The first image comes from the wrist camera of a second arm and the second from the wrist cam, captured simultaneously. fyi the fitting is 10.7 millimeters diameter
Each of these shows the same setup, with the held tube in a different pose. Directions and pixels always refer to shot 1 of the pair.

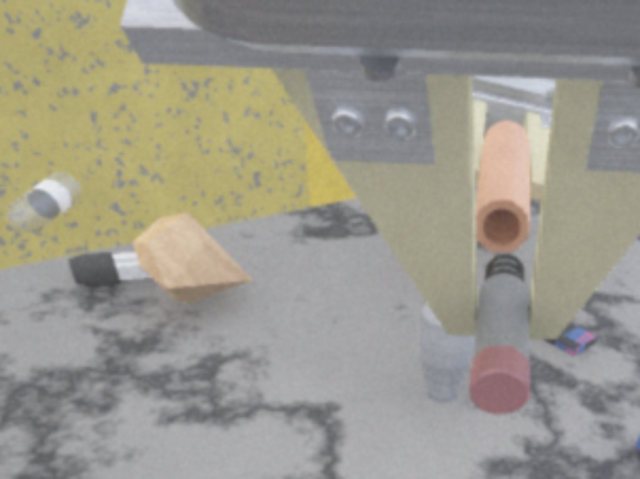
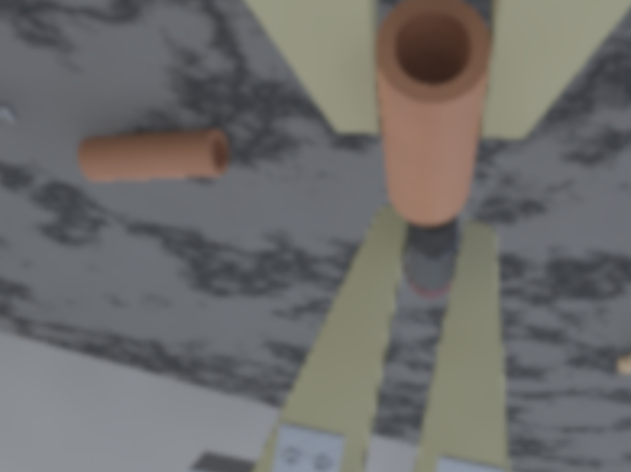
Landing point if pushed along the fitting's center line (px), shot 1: (499, 263)

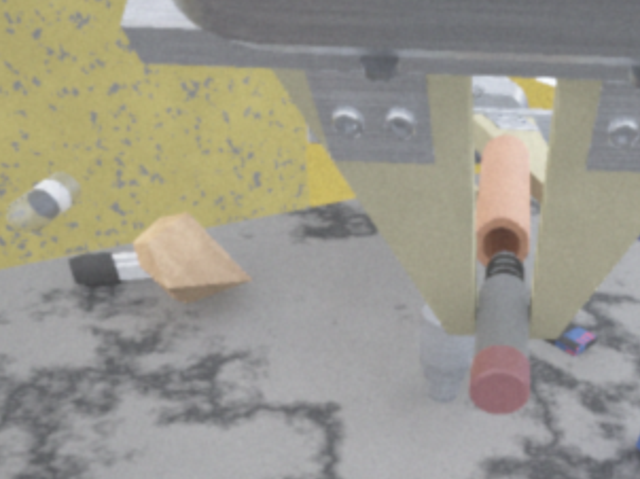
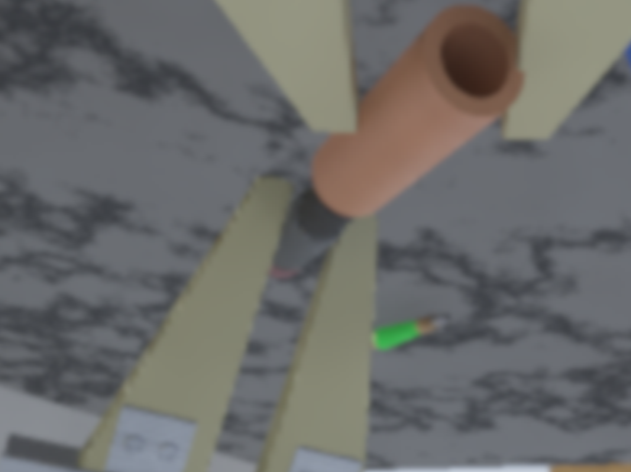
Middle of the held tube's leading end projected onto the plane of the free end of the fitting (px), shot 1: (499, 267)

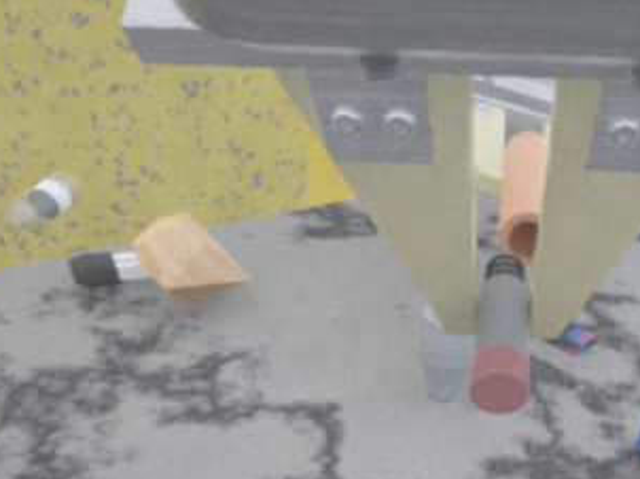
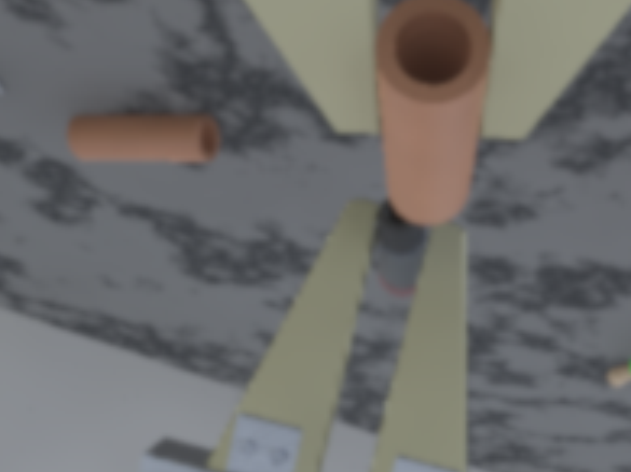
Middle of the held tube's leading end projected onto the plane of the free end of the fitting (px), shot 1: (526, 271)

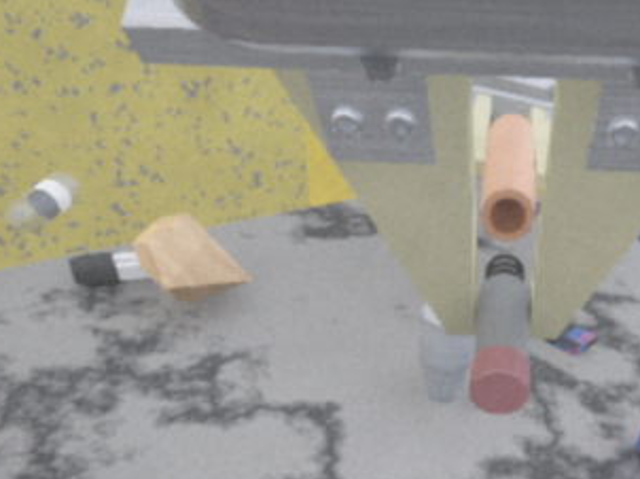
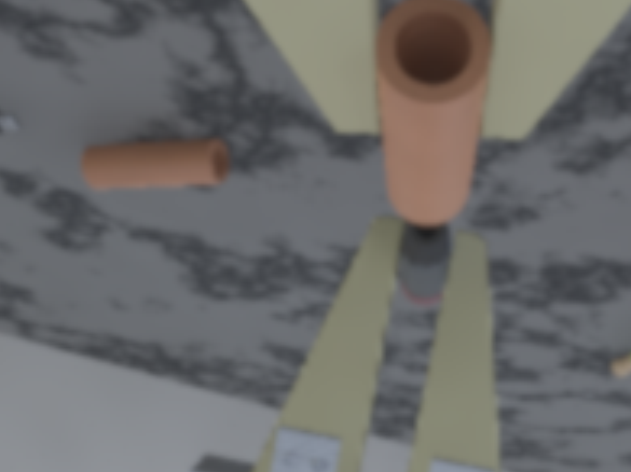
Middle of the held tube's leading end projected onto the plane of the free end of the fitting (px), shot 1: (505, 265)

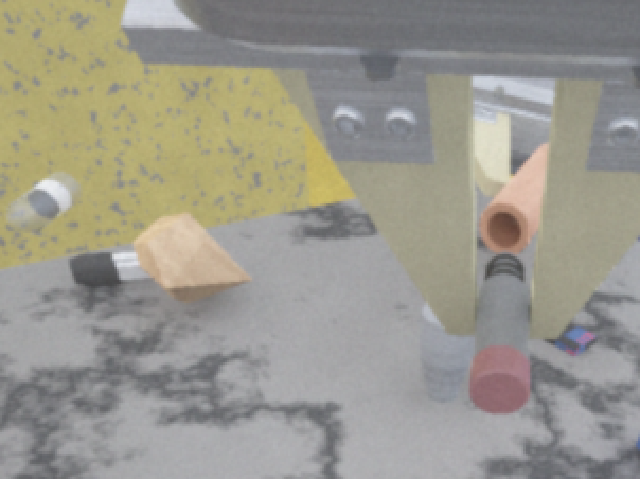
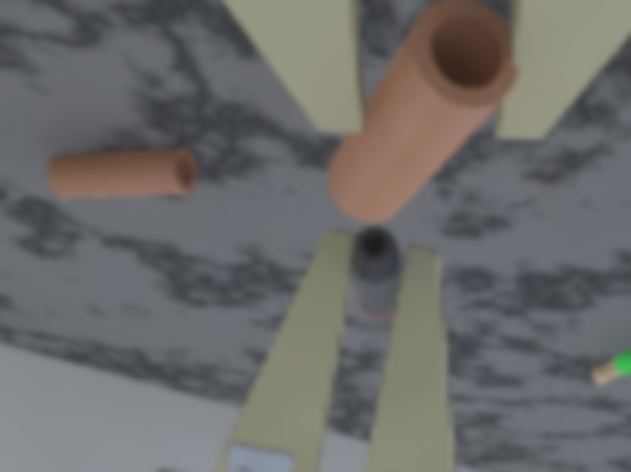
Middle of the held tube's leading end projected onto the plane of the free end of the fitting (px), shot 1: (501, 280)

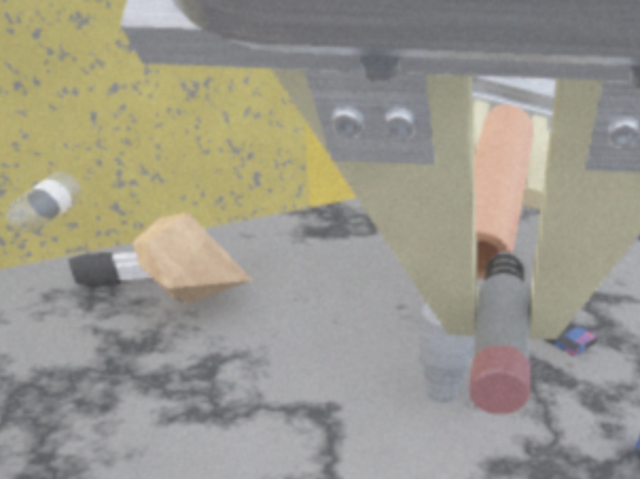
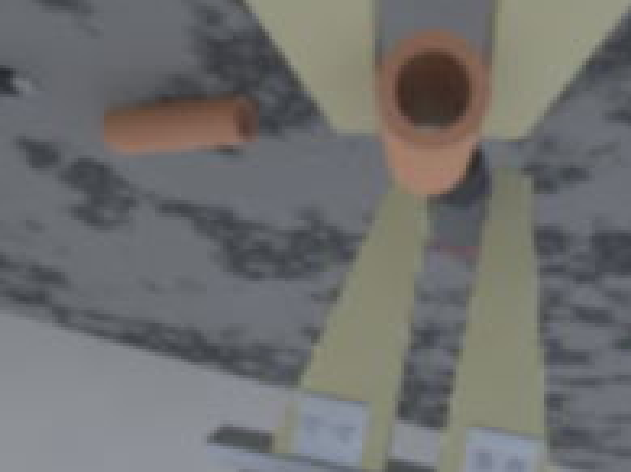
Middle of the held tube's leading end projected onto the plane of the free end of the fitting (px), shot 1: (481, 260)
